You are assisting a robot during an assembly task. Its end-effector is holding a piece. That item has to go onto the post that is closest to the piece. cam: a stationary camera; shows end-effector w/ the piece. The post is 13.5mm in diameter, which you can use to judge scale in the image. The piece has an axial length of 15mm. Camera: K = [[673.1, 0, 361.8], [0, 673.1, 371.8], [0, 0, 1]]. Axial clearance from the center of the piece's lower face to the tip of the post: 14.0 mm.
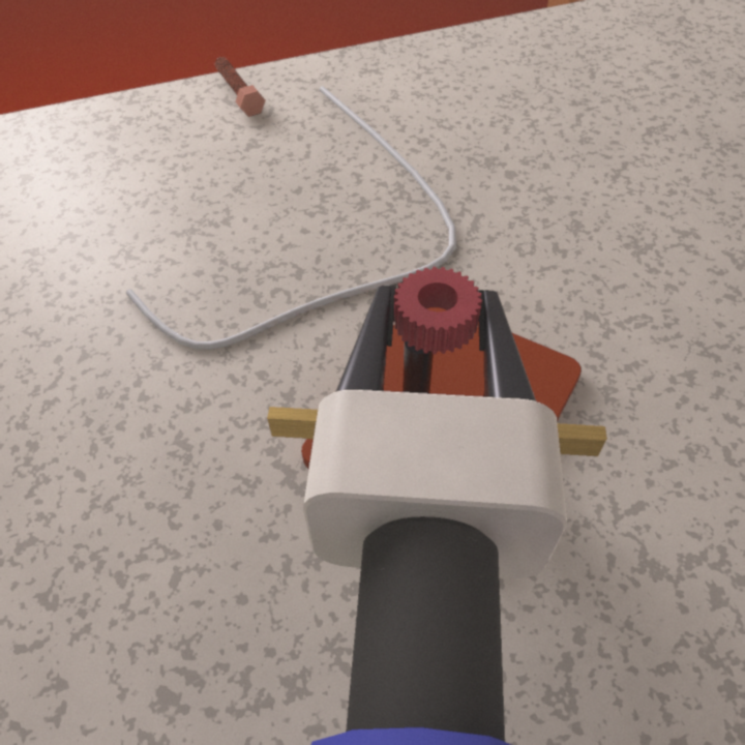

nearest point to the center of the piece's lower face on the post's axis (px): (420, 321)
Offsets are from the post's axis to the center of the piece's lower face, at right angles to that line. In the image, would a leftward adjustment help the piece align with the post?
Yes
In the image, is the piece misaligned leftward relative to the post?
No
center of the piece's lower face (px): (435, 321)
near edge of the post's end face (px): (418, 353)
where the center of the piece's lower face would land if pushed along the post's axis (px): (433, 342)
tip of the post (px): (419, 342)
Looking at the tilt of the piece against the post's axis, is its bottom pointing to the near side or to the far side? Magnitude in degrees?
0 degrees
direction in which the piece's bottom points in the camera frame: [0.03, 0.61, 0.80]
